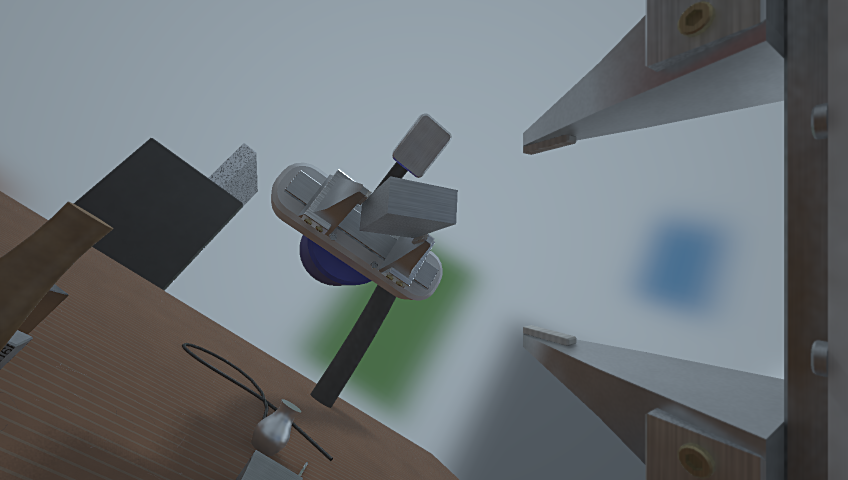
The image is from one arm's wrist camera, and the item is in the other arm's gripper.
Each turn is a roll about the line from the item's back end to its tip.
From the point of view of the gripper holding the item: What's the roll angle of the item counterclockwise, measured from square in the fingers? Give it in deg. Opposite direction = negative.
-28
